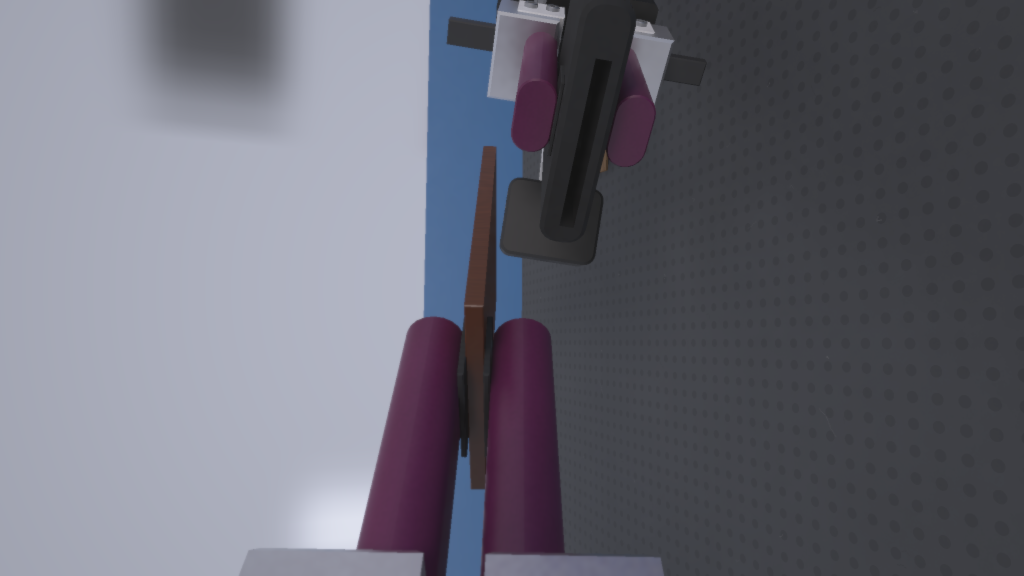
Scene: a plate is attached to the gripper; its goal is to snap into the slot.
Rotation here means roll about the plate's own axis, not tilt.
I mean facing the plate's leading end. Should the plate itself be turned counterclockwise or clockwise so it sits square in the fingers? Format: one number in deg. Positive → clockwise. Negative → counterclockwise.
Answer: 0

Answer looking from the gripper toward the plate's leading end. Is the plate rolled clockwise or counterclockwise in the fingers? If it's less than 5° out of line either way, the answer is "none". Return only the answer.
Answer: none

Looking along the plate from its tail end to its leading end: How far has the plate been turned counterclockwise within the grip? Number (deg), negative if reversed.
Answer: 0
